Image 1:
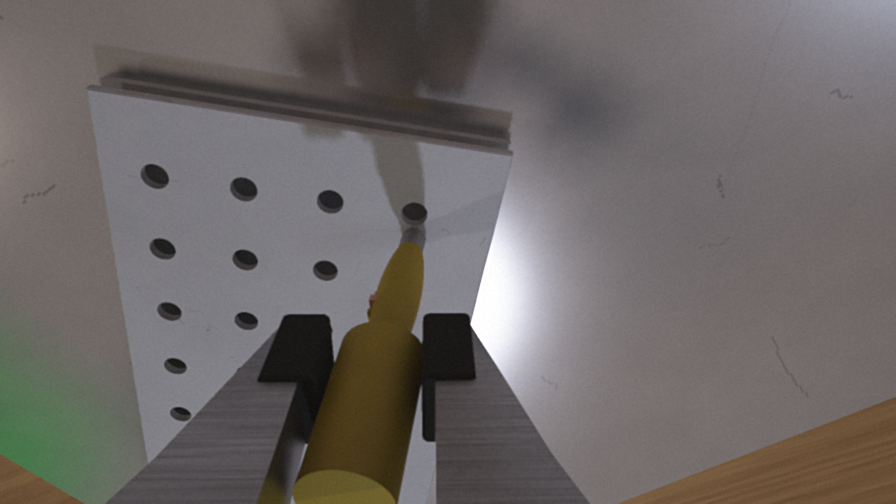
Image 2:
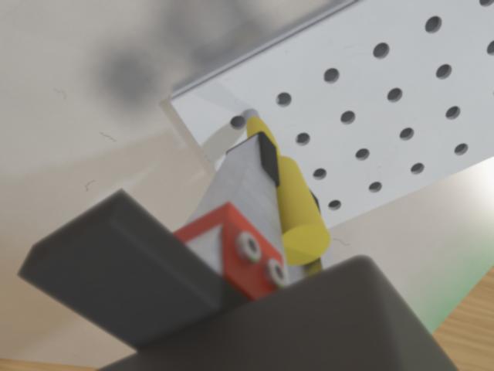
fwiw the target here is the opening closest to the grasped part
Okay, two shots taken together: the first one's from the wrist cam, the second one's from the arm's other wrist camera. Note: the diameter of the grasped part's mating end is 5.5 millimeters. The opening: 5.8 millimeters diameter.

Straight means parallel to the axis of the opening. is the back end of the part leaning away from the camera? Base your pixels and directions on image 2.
yes

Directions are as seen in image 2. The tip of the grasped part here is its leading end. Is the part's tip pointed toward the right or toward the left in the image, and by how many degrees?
Toward the left, 4°

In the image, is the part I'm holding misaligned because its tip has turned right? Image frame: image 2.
No

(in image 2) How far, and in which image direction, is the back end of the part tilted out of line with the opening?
4° to the right

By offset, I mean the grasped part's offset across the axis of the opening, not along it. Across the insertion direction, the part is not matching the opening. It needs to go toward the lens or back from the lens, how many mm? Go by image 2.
Back from the lens, 2.2 mm.

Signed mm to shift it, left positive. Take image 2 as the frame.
5.2 mm

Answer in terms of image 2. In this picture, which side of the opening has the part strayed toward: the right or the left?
It has strayed toward the right.
